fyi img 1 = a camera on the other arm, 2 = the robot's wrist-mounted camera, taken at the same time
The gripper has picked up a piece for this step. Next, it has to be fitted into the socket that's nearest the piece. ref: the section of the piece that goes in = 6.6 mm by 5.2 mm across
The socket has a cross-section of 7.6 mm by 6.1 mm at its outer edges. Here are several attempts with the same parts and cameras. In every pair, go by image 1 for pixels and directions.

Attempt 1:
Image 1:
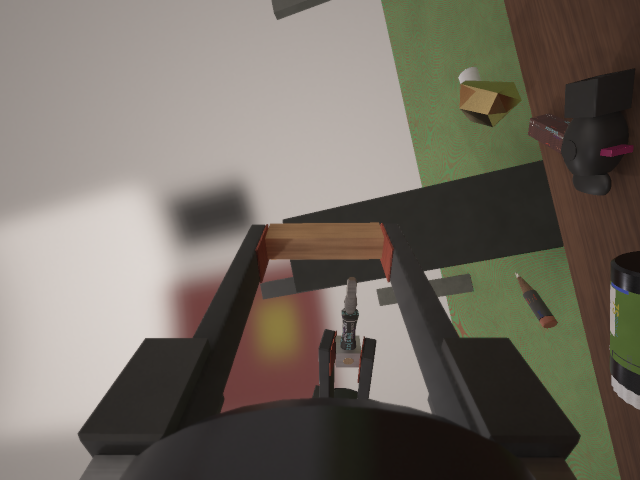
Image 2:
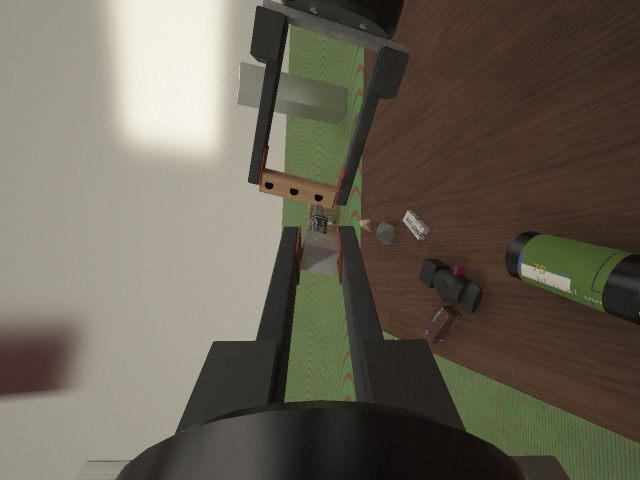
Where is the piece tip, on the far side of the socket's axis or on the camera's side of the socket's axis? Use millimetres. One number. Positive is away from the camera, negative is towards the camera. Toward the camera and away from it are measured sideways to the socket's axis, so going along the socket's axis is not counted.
-0.1
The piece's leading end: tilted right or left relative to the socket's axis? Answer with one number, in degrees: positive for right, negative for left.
0
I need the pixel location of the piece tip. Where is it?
(352, 279)

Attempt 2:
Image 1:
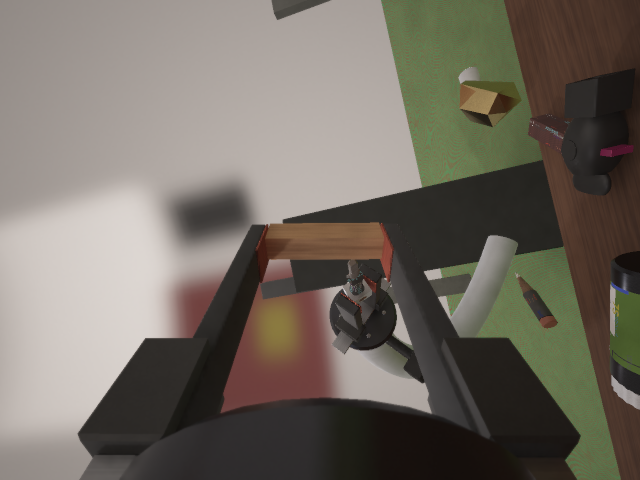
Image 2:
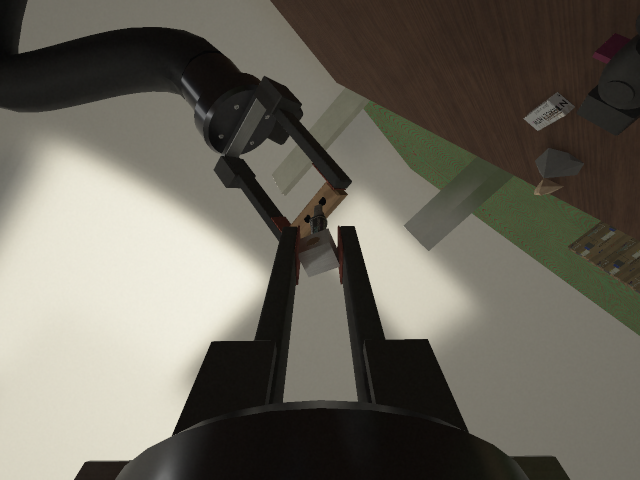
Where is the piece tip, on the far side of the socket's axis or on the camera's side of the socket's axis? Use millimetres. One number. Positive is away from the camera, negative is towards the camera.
4.5
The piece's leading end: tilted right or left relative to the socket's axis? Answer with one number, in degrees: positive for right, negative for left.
-4
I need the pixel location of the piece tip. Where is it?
(352, 263)
